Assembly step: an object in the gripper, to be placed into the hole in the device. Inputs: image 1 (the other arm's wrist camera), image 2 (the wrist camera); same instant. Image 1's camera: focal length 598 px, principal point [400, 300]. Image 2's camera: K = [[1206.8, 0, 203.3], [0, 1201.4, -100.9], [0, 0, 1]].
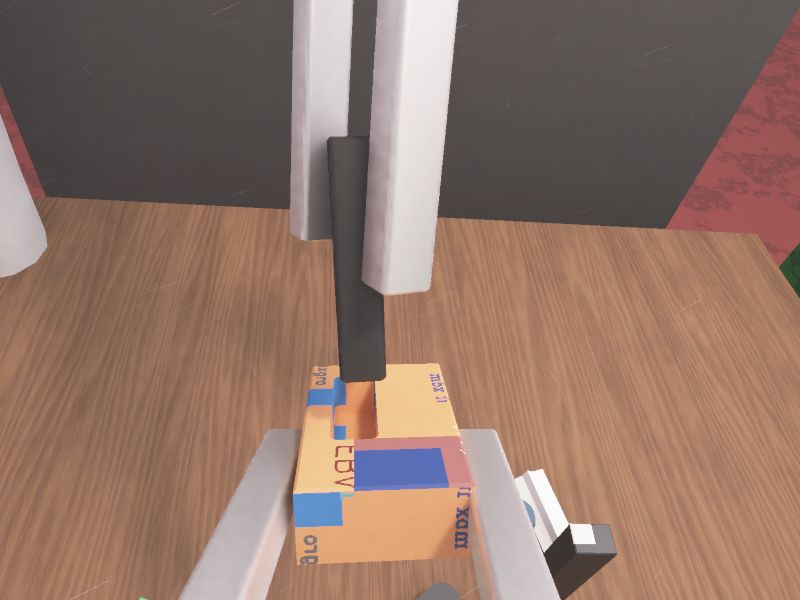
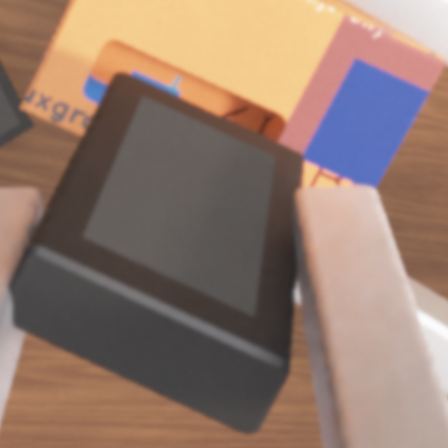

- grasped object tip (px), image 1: [361, 358]
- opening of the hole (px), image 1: [354, 404]
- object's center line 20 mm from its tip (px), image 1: [357, 264]
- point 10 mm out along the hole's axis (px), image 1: [353, 363]
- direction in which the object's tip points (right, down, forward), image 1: [0.03, 0.96, 0.26]
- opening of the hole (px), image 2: [184, 107]
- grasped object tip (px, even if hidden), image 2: [198, 139]
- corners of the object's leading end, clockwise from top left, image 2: [119, 71], [302, 156], [277, 205], [96, 121]
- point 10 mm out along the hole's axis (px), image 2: [181, 138]
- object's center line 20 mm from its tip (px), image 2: [177, 214]
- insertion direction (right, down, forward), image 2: [0.03, -0.23, 0.97]
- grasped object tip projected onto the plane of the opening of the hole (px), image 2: [201, 101]
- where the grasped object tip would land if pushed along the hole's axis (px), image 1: [362, 408]
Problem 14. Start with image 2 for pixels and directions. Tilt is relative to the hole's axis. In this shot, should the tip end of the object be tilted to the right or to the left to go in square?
It should be tilted to the left.
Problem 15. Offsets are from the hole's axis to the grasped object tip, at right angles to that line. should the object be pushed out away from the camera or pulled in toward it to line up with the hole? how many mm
pushed out away from the camera, 1.0 mm
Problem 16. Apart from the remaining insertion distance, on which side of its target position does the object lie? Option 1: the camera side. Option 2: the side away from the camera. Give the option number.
1
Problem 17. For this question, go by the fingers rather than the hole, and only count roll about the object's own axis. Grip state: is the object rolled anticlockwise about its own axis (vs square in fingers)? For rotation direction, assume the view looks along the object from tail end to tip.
no
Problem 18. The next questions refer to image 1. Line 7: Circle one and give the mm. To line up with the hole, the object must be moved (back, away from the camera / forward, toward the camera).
Back, away from the camera, 1.8 mm
